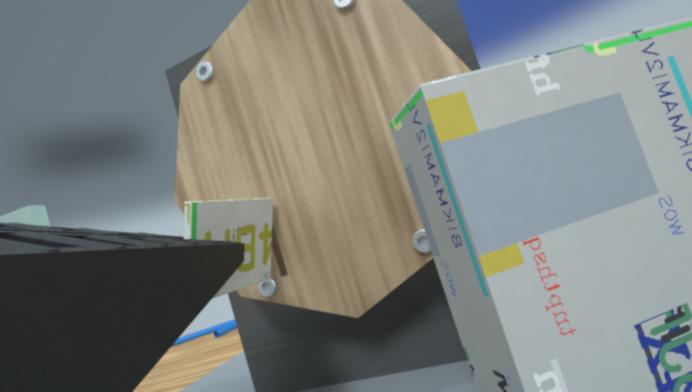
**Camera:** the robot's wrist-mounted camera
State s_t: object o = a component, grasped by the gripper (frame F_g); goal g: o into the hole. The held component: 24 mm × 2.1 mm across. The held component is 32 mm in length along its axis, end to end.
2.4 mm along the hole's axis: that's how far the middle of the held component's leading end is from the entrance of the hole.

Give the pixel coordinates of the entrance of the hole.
[273, 237]
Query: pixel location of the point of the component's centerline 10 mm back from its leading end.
[247, 242]
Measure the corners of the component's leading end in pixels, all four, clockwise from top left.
[267, 197], [273, 198], [270, 278], [265, 277]
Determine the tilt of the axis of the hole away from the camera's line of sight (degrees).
31°
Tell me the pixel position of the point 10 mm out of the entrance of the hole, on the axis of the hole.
[255, 241]
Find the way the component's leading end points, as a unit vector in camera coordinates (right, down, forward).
[0.42, -0.02, 0.91]
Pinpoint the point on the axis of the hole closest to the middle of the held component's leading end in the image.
[269, 238]
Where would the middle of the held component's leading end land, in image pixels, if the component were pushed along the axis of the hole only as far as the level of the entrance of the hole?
[273, 237]
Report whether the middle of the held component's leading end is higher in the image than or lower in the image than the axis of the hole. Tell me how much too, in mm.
0 mm
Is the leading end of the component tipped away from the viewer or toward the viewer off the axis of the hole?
toward
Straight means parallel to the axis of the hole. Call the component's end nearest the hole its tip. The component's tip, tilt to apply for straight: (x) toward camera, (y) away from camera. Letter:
y
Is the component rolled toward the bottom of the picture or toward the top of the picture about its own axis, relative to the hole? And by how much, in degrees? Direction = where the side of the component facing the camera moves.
down, 21°
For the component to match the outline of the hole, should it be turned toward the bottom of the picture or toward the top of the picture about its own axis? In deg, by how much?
up, 21°
